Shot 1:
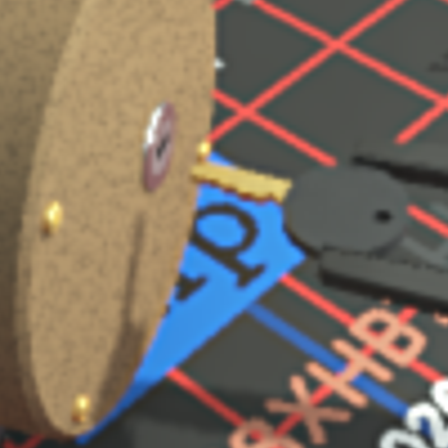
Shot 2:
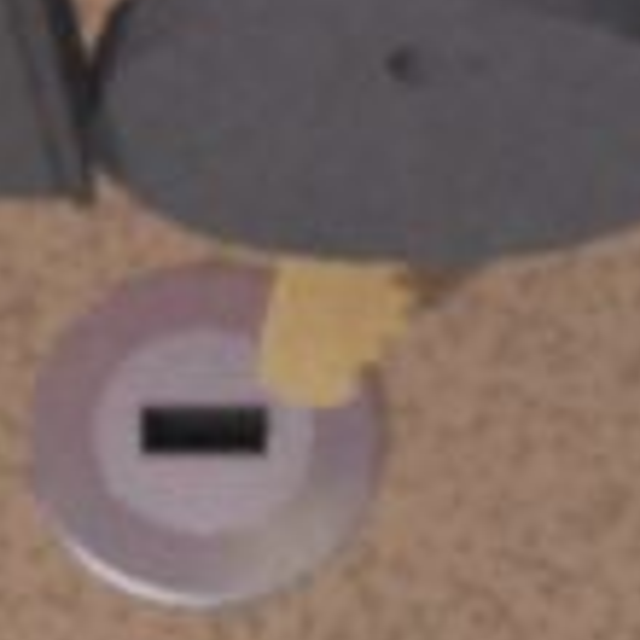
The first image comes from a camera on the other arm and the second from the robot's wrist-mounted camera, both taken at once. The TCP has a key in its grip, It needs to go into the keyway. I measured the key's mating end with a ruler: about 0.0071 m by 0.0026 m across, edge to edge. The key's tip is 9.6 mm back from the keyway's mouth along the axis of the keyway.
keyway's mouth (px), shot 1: [161, 147]
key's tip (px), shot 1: [191, 172]
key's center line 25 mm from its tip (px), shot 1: [294, 199]
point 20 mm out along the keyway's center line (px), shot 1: [244, 163]
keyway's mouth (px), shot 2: [204, 430]
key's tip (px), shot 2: [317, 384]
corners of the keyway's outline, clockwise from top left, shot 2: [140, 403], [269, 405], [268, 458], [138, 456]
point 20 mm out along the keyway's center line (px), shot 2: [193, 302]
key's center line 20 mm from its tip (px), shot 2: [360, 252]
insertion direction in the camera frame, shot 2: [-0.04, 0.27, 0.96]
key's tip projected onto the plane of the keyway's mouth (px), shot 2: [316, 441]
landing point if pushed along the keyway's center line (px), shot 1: [151, 164]
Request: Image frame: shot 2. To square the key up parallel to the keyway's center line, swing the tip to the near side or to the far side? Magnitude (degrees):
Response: 2° to the near side
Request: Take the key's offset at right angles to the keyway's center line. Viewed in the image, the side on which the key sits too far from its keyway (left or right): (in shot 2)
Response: Right
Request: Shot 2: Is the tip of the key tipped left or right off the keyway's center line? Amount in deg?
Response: 6° left
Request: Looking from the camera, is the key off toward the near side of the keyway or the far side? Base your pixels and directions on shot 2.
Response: Near side
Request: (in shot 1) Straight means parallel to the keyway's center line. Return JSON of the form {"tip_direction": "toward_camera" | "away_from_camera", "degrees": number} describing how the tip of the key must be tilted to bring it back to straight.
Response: {"tip_direction": "toward_camera", "degrees": 5}
